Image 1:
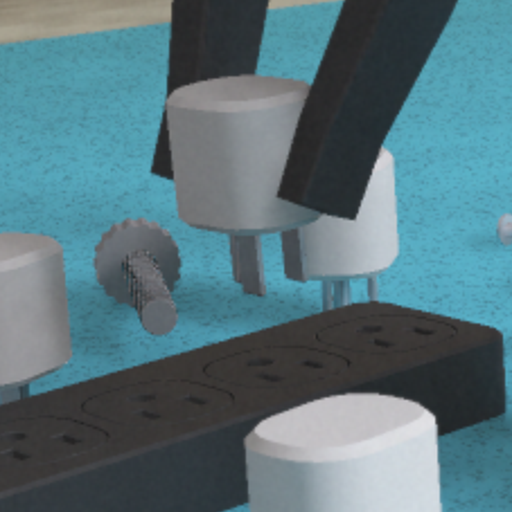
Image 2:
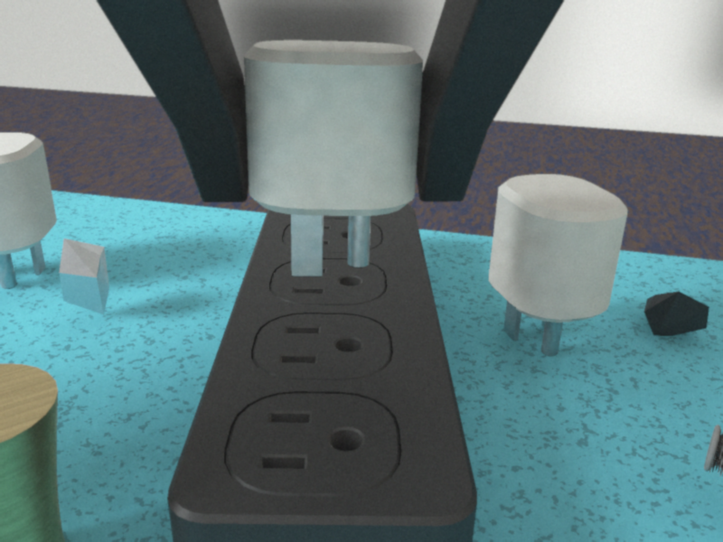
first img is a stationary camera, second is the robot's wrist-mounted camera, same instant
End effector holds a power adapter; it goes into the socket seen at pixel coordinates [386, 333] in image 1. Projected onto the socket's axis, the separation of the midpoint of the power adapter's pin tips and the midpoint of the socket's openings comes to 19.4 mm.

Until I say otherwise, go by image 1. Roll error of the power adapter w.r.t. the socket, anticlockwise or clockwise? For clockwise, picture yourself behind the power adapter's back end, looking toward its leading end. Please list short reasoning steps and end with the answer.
Across its leading end, its midline runs from (237,292) to (284,276)
Matched to the socket, that would run from (236,292) to (285,276)
So it's rolled about 2° anticlockwise
So: anticlockwise
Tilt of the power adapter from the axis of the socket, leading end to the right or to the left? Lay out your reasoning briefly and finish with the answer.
Leading end at (261,284)
30 mm back along its center line: (247,156)
If it were straight, that would be at (251,155)
The difference has a component of 4.2 px to the left
At about 4.5 px/mm, that's 4.2 / 4.5 = 0.9 mm
Its back end leans asin(0.9 / 30) = 2° that way, so its leading end points to the right
So: right
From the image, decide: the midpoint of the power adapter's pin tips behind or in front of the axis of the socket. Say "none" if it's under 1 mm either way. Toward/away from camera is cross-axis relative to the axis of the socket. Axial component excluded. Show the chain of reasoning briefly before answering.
Image 1: leading end at (261,284), socket at (386,333)
Image 2: leading end at (331,264), socket at (314,438)
Let g be the gap along the axis, d the offset away from image 1's camera, and s the offset to the right in image 1
s ≈ -28.0 mm
In image 1 it looks 12.8 mm out along the axis: 0.96 g + 0.27 d + 0.01 s = 12.8
In image 2 it looks 4.2 mm across the axis (right is positive): 0.73 d - 0.69 s = 4.2
Solving: g = 19.5 mm, d = -20.7 mm
So: in front
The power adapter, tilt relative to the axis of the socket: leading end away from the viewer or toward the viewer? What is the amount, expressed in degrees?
1 deg away
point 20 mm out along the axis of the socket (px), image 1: (381,251)
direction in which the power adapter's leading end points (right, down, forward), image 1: [0.08, 0.97, 0.23]
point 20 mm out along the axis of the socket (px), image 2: (313,345)
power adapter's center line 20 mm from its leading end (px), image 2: (332,175)
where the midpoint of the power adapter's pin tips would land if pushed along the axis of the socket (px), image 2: (331,340)
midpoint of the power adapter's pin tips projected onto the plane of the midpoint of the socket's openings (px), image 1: (266,366)
